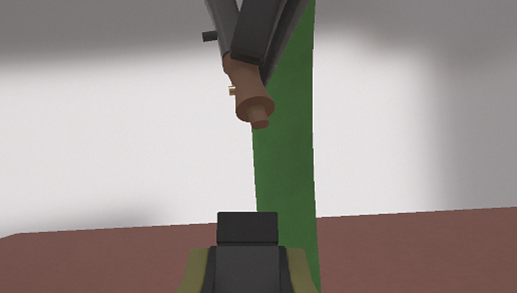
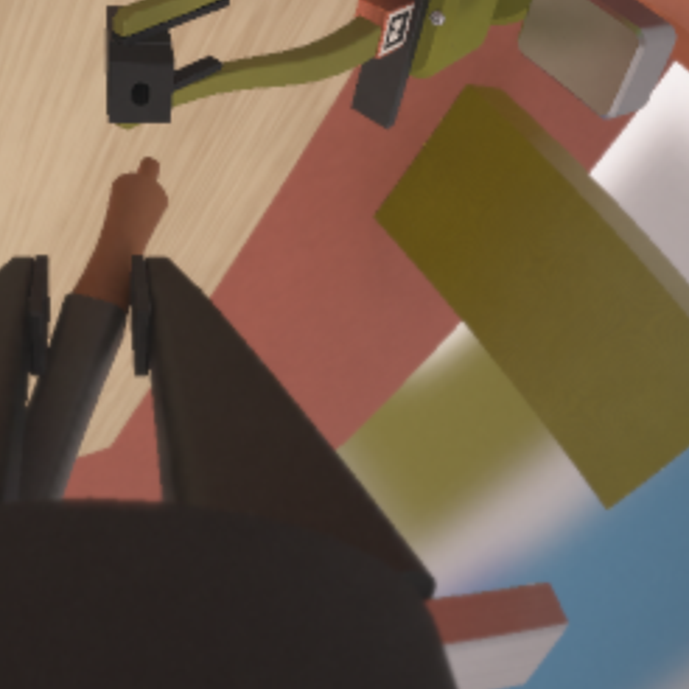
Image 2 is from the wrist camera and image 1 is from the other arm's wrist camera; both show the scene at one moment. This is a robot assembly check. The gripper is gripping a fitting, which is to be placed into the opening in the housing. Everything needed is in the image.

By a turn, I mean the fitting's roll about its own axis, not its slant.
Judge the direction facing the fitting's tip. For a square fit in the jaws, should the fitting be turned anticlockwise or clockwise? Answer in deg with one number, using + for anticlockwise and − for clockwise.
+1.9

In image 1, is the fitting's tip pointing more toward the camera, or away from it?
Toward
